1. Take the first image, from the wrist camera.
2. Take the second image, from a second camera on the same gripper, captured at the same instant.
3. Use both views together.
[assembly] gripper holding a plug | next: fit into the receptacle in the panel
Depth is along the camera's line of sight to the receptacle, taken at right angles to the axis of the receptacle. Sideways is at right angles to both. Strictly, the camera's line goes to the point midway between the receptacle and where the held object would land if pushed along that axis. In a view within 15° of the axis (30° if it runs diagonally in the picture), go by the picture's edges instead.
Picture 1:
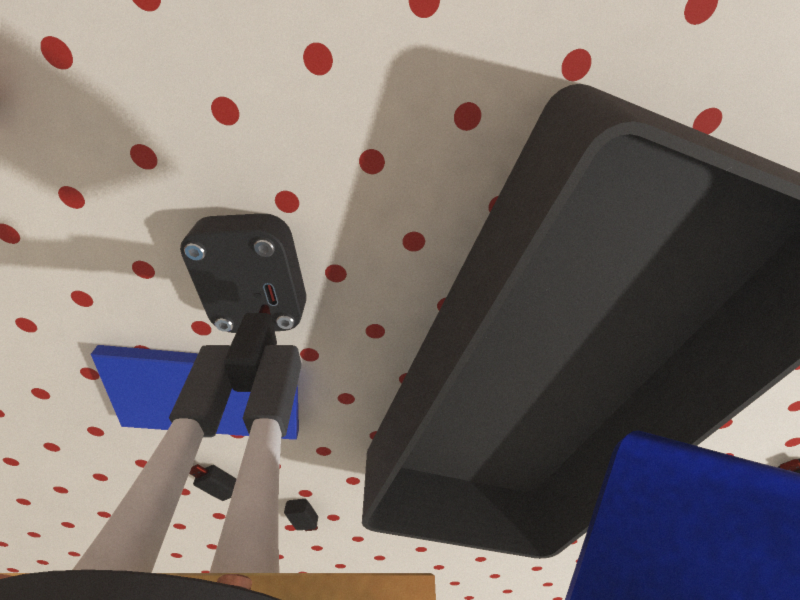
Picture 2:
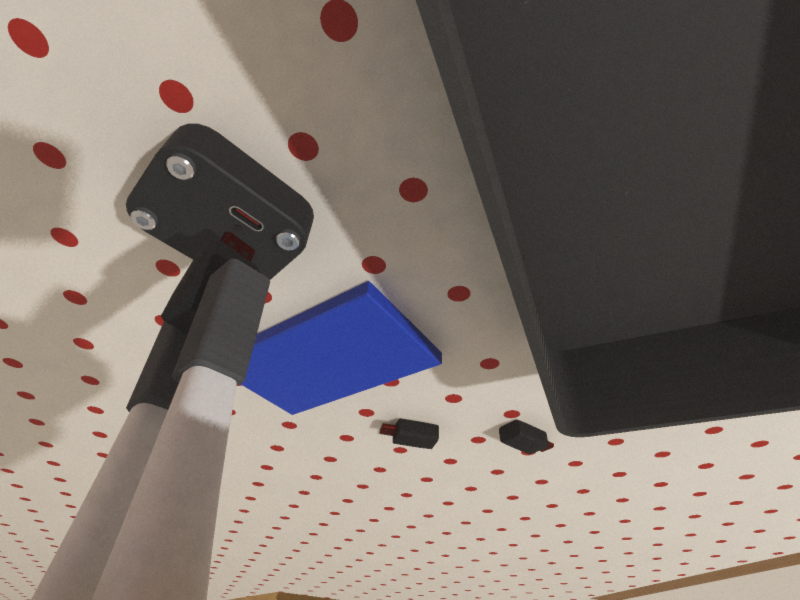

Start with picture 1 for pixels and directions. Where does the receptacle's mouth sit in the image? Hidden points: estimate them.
(270, 294)

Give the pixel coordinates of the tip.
(267, 314)

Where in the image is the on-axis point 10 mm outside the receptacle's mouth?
(263, 314)

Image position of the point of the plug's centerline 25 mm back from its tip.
(244, 372)

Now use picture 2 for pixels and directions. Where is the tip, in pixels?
(240, 242)

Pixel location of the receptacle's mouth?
(246, 218)

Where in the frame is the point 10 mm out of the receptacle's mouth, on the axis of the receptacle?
(234, 244)

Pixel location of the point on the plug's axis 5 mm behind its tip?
(233, 256)

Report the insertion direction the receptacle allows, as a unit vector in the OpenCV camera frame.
[0.04, -0.73, 0.68]

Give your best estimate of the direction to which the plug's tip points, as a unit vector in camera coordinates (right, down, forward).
[0.06, -0.70, 0.71]

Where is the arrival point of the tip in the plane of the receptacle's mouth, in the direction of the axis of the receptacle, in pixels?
(251, 218)

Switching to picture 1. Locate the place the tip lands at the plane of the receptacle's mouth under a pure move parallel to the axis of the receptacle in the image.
(274, 296)
